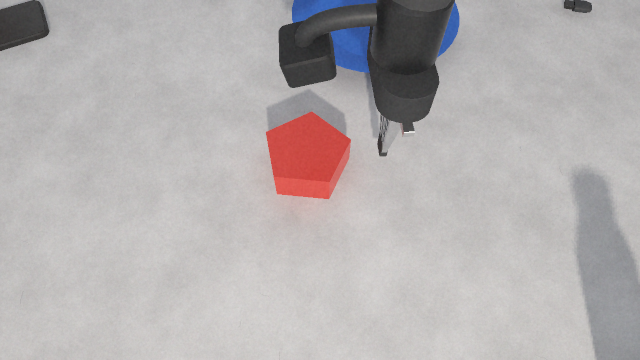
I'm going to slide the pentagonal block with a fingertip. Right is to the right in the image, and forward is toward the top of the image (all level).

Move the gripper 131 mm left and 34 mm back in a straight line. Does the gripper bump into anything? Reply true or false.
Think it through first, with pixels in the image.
Path of the gripper's tip: (381, 149) to (242, 181)
Height above the table: 22 mm to 22 mm
After 28 mm, a finger hits the pentagonal block at (349, 141).
Answer: true
